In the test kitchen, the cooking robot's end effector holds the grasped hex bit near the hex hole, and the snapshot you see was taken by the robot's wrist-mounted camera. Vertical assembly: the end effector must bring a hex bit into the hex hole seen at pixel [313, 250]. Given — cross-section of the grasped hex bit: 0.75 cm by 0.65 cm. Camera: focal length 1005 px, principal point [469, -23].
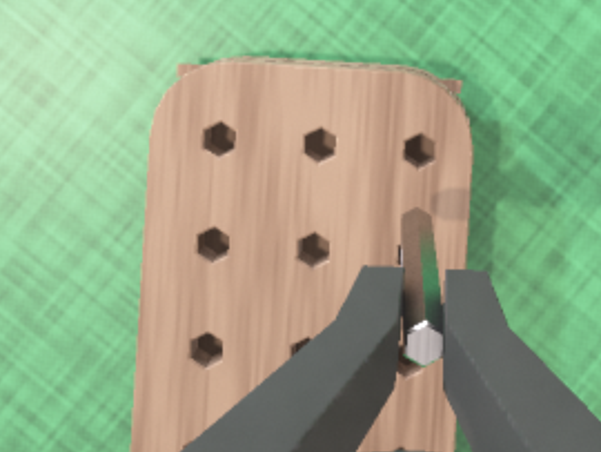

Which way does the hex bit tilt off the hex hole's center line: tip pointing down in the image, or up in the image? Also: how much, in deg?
Up, 3.5 degrees

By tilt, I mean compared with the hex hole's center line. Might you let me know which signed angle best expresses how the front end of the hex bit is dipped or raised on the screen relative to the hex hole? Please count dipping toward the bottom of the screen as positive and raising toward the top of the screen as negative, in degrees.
-3.5°

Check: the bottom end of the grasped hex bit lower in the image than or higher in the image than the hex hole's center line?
Higher

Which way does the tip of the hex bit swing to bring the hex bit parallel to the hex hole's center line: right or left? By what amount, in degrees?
Right, 2.7 degrees

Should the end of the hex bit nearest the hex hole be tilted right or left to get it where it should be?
right

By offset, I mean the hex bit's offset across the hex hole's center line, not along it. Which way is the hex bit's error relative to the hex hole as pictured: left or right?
Right

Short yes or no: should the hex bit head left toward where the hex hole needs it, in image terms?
Yes

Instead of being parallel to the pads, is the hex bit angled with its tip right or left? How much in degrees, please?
Left, 2.8 degrees

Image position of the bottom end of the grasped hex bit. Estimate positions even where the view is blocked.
[415, 222]

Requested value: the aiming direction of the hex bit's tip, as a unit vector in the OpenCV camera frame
[-0.08, -0.07, 0.99]

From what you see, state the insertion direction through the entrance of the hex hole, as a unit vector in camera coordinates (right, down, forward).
[-0.03, -0.01, 1.00]

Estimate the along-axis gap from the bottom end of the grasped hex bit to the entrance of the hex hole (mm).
13.7 mm

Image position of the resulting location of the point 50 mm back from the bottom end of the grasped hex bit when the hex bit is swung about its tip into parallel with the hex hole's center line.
[408, 296]

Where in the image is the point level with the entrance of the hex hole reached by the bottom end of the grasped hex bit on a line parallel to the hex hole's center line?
[417, 208]
